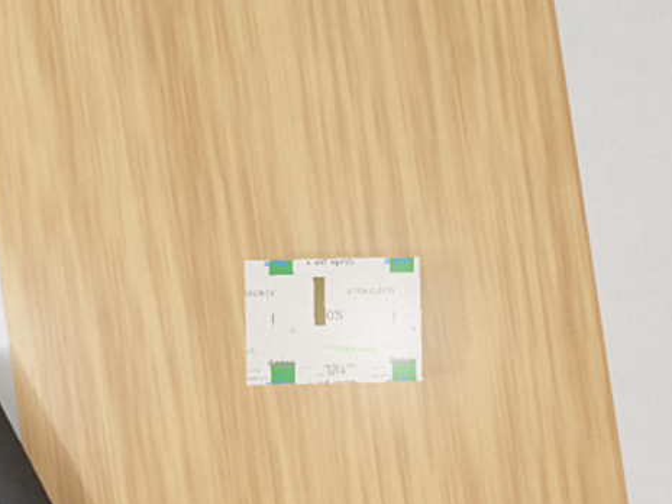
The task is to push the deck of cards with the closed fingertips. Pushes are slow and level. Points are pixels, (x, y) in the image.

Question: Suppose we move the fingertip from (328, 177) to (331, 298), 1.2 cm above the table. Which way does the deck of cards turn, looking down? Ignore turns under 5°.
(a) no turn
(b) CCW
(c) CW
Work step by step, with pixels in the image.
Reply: In the image, it goes mostly down.
The center of mass is at (335, 321).
The push's line passes through the center of mass.
Pushing down, through the center of mass, slides it with almost no turn.
Answer: a
